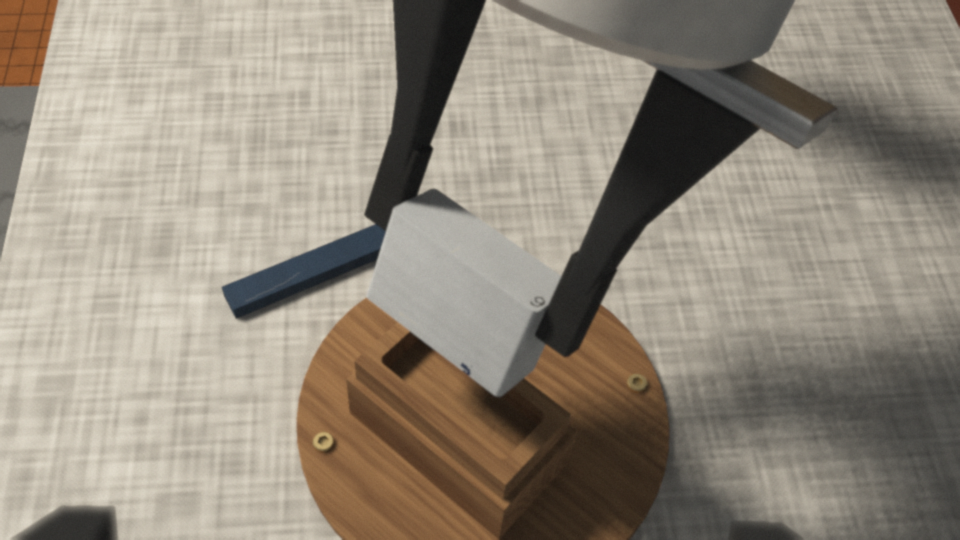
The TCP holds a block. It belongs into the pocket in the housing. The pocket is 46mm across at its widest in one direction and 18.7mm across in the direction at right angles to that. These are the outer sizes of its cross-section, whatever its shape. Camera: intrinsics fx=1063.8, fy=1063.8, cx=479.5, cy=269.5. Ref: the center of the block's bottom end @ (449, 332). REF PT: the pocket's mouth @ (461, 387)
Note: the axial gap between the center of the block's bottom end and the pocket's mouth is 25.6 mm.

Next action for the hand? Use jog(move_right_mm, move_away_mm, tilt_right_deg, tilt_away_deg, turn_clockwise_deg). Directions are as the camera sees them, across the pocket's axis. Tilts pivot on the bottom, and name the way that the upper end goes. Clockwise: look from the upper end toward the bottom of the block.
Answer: jog(4.1, -1.6, -14, -17, 2)
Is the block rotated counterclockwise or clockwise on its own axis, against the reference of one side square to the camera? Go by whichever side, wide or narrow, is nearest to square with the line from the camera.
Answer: Clockwise
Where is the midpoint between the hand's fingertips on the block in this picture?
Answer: (467, 280)
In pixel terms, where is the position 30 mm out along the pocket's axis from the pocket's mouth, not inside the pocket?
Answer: (466, 329)
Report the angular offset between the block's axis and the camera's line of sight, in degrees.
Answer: 50 degrees
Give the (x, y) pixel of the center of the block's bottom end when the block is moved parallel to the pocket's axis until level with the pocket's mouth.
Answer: (447, 381)
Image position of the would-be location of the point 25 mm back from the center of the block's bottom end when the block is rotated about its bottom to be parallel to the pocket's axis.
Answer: (452, 276)
